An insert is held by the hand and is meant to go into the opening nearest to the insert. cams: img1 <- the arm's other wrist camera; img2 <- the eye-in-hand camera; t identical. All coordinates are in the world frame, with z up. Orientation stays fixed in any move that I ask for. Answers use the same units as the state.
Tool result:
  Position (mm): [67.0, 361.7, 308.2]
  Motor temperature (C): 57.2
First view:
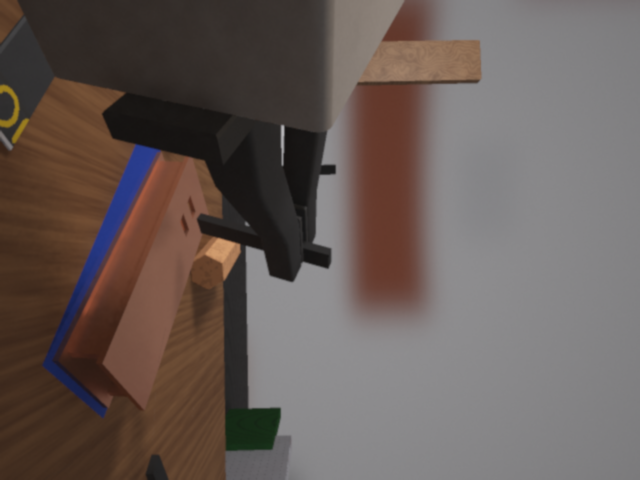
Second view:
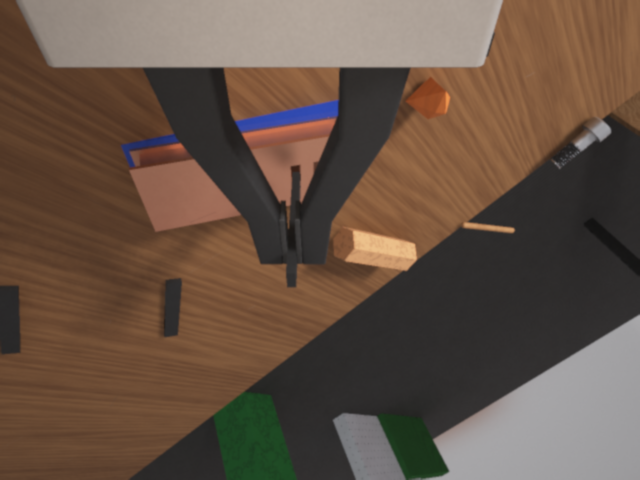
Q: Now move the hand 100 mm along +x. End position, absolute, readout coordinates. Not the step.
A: [167.0, 361.7, 308.2]
